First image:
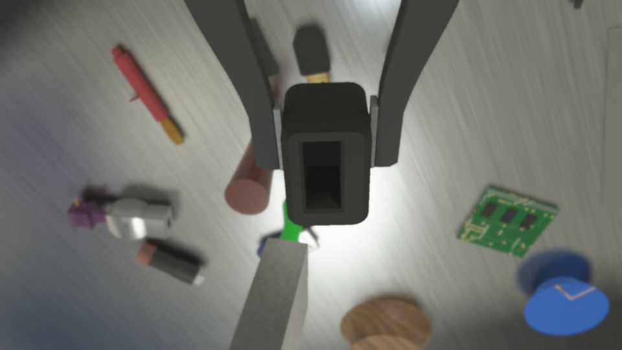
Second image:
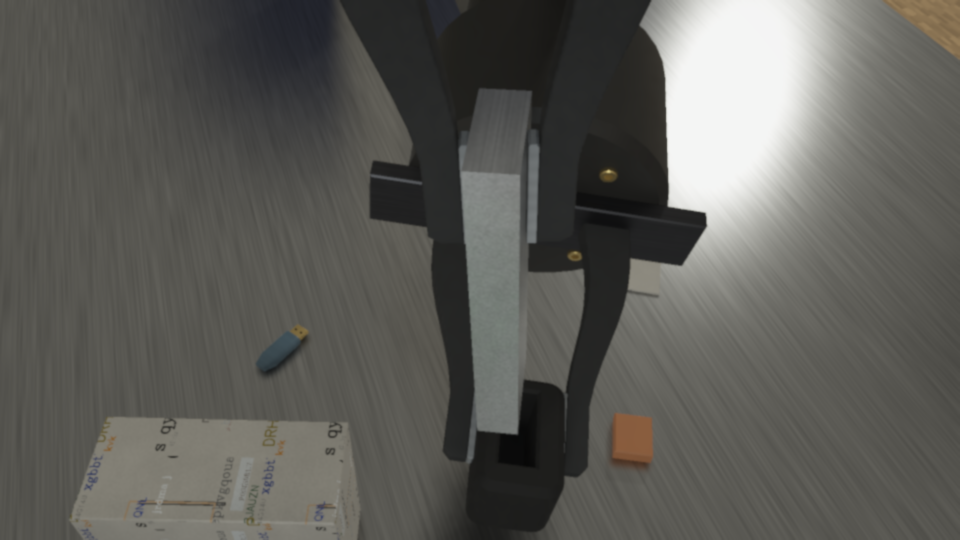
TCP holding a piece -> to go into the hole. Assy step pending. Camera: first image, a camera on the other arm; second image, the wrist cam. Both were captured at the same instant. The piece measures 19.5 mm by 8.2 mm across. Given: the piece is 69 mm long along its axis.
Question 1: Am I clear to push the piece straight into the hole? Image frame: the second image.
Not yet. Tilt the piece's tail end 9° right, pivoting on its tip. Turn it 3° counterclockwise, as seen from its tail end. Shift the piece 5.8 mm right and 8.0 mm away from the camera. Then push it straight in.
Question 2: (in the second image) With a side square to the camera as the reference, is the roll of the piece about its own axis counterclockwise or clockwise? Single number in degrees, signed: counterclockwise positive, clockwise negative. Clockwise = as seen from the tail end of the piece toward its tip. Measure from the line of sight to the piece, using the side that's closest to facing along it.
-7
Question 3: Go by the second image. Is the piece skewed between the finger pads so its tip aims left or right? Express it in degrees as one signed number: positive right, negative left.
0
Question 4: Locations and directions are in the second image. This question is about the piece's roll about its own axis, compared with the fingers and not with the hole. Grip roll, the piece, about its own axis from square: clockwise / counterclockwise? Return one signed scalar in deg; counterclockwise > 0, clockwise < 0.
-7
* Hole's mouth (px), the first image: (322, 178)
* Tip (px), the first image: (288, 274)
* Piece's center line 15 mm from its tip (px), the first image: (271, 334)
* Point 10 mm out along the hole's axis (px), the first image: (323, 206)
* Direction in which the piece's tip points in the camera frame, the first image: [0.18, -0.60, 0.78]
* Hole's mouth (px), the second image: (519, 425)
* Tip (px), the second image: (502, 391)
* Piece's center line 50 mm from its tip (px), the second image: (499, 222)
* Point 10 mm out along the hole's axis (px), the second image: (526, 403)
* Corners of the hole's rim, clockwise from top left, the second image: (503, 387), (538, 392), (535, 466), (498, 461)
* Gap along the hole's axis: 23.5 mm
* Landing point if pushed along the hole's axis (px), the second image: (486, 446)
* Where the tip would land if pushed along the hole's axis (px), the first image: (293, 201)
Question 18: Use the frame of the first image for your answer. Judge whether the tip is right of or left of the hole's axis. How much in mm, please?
Left, 6.9 mm
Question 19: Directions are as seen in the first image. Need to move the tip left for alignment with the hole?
No
